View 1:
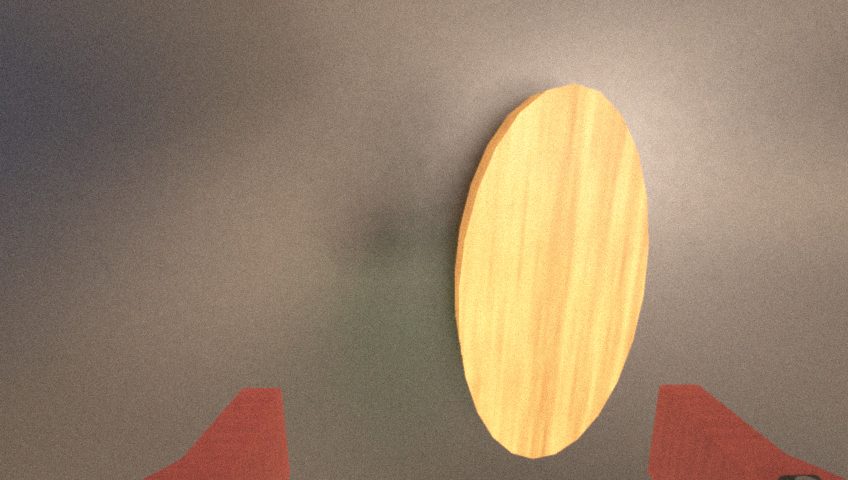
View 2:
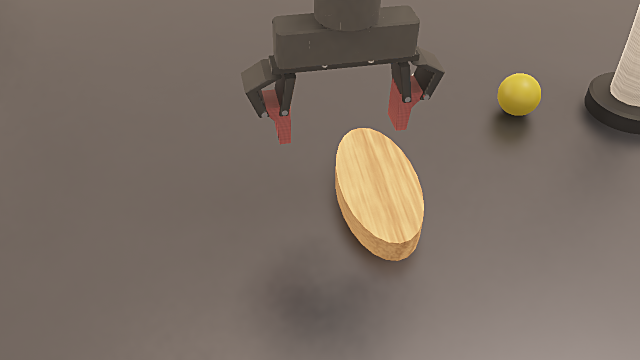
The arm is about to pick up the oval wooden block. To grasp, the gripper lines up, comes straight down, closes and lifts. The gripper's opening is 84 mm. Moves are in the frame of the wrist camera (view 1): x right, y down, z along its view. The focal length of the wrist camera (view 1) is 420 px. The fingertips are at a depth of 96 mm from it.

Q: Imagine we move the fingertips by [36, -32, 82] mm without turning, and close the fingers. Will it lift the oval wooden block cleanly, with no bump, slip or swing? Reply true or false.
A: true

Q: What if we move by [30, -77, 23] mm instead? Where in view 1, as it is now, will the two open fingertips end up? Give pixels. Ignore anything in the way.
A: [417, 125] and [714, 122]
